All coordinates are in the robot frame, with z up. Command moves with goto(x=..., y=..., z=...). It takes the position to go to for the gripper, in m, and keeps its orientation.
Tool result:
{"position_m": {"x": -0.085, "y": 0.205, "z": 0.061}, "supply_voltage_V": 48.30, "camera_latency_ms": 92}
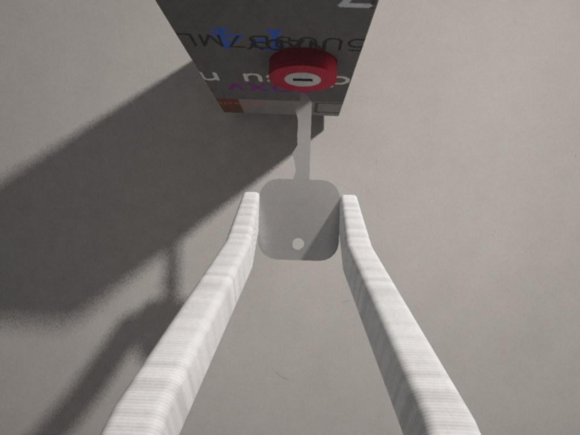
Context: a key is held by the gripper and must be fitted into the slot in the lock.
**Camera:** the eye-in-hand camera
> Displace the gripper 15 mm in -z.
goto(x=-0.085, y=0.205, z=0.046)
